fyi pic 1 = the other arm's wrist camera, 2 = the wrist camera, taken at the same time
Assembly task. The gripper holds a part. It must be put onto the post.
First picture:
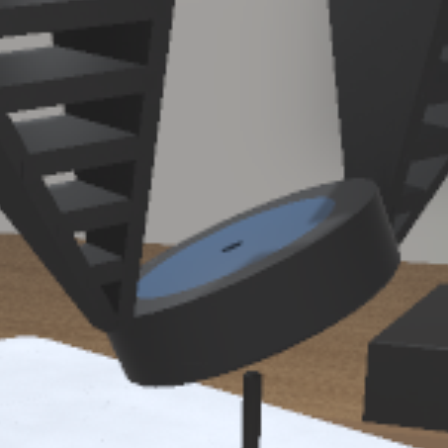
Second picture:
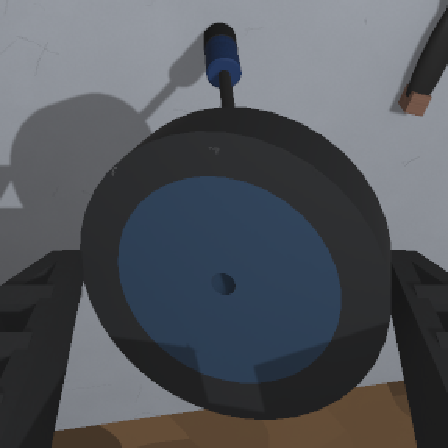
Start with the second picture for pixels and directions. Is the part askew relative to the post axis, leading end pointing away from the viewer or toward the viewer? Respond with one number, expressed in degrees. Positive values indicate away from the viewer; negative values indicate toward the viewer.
15

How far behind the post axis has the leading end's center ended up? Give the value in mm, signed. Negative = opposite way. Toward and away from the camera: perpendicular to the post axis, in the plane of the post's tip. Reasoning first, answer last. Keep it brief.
The second picture: leading end at (244, 240), post at (239, 197)
The first picture: leading end at (260, 317), post at (253, 372)
Let g be the gap along the axis, d the offset away from the second picture's camera, and s the offset to the right in the second picture
s ≈ -0.1 mm
In the second picture it looks 7.5 mm out along the axis: 0.65 g + 0.76 d = 7.5
In the first picture it looks 9.4 mm out along the axis: 0.96 g - 0.19 d + 0.19 s = 9.4
Solving: g = 10.1 mm, d = 1.3 mm
Final answer: 1.3

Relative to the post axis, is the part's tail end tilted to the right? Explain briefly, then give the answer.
Leading end at (244, 240)
10 mm back along its center line: (228, 273)
If it were straight, that would be at (250, 285)
The difference has a component of 19.5 px to the left
At about 6.16 px/mm, that's 19.5 / 6.16 = 3.2 mm
Its tail end leans asin(3.2 / 10) = 19° that way, so its leading end points to the right
Final answer: no

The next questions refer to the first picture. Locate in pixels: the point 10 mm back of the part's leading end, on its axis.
(238, 263)

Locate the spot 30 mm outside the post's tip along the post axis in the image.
(259, 195)

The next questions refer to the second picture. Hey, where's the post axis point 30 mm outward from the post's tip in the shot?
(256, 333)

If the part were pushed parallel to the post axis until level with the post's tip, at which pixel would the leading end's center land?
(239, 203)

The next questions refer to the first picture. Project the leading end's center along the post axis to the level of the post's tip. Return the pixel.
(258, 374)
